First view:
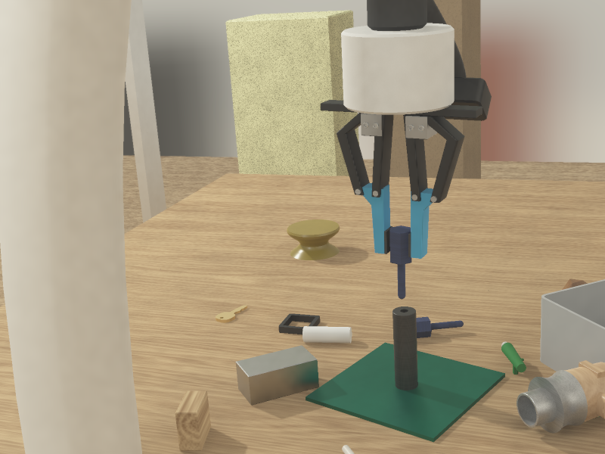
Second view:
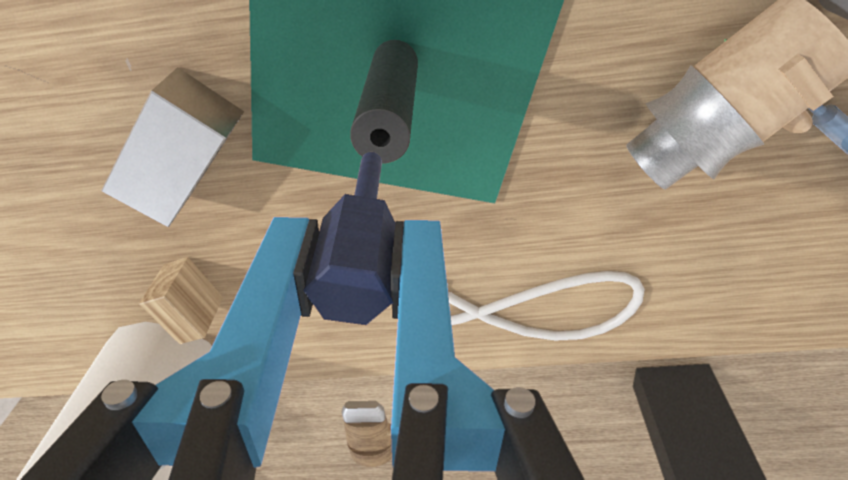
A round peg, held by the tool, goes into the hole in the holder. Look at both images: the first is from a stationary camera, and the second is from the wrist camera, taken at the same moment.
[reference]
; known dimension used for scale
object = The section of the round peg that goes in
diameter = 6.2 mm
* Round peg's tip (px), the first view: (401, 298)
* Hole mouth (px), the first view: (404, 310)
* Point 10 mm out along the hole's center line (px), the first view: (403, 299)
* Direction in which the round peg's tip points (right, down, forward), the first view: [0.05, 0.95, 0.31]
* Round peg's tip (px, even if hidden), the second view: (372, 157)
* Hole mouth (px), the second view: (380, 137)
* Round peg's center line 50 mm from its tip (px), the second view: (353, 269)
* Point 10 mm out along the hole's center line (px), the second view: (376, 153)
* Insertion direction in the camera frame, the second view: [0.03, -0.62, 0.78]
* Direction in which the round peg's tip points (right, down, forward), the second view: [0.01, -0.63, 0.77]
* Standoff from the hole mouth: 10.6 mm
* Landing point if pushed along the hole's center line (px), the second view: (376, 140)
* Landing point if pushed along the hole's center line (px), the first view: (402, 310)
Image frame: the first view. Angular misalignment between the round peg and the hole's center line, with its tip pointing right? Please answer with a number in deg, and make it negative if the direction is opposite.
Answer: -1
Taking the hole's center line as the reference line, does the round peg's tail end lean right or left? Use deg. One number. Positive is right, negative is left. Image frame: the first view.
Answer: +1
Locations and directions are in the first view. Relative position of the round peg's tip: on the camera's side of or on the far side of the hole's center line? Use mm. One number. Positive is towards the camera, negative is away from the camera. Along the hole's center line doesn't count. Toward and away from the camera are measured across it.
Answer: +0.4
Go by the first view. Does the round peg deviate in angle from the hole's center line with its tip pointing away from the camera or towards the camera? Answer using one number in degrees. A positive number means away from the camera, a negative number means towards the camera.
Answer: +1
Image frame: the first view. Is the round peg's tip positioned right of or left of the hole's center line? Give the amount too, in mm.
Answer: Left, 1.6 mm
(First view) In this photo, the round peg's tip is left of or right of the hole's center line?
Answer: Left
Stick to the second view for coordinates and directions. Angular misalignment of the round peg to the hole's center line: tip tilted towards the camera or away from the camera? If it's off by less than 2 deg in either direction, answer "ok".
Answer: ok
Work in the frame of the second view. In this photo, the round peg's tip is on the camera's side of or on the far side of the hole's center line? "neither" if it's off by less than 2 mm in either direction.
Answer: neither
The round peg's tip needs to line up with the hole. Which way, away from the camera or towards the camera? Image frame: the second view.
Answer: Towards
